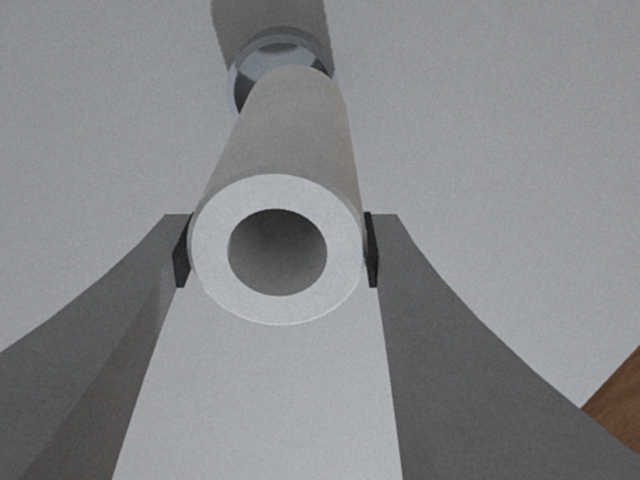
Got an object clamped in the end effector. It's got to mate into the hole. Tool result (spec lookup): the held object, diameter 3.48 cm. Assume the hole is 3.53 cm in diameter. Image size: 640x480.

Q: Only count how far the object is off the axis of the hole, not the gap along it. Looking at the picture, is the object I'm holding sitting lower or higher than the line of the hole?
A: lower

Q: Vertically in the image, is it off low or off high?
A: Low

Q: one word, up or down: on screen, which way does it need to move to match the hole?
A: up

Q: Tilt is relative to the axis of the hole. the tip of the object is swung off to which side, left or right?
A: right

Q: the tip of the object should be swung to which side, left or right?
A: left

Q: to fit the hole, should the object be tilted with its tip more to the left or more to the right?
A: left

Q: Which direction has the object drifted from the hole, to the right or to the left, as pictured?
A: It has drifted to the right.

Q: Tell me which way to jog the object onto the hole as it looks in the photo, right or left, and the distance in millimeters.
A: Left, 4.7 millimeters
